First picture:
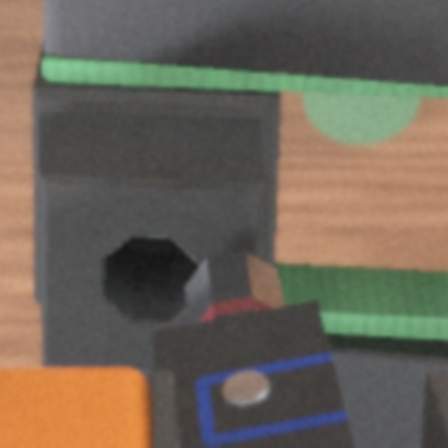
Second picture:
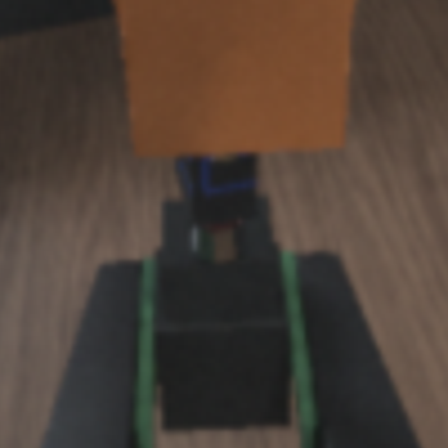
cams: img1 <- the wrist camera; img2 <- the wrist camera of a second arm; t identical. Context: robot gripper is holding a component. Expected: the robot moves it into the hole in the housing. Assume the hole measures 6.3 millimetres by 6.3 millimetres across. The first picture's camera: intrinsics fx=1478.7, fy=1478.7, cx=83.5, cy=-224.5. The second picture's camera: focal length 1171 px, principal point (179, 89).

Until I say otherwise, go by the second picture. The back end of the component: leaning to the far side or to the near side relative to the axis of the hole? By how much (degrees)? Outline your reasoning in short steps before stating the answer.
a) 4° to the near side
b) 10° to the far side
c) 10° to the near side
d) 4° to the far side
If it were straight, the component would be seen about 53° from end-on
It's seen about 49° from end-on
Its back end leans 53 - 49 = 4° to the near side, so its tip points to the far side
Answer: a
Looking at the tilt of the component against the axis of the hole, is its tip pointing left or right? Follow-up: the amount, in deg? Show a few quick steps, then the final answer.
Tip at (218, 246)
10 mm back along its center line: (215, 184)
If it were straight, that would be at (215, 180)
The difference has a component of 0.1 px right
At about 8.24 px/mm, that's 0.1 / 8.24 = 0.0 mm
Its back end leans asin(0.0 / 10) = 0° that way
Answer: 0°
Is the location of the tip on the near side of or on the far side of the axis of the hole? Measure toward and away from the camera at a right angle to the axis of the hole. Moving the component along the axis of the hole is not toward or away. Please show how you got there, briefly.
The second picture: tip at (218, 246), hole at (216, 227)
The first picture: tip at (234, 291), hole at (150, 281)
Let g be the gap along the axis, d the offset away from the second picture's camera, and s the offset to the right in the second picture
s ≈ 0.2 mm
In the second picture it looks -2.4 mm out along the axis: 0.81 g + 0.59 d = -2.4
In the first picture it looks 5.4 mm across the axis (right is positive): -1.0 d - 0.04 s = 5.4
Solving: g = 1.0 mm, d = -5.4 mm
Answer: near side
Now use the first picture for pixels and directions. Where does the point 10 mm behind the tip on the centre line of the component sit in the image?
(251, 394)
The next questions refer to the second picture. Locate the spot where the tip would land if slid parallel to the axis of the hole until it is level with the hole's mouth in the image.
(219, 253)
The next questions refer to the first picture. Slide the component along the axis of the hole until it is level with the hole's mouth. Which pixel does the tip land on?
(233, 282)
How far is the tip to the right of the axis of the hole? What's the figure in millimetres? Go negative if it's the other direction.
5.4
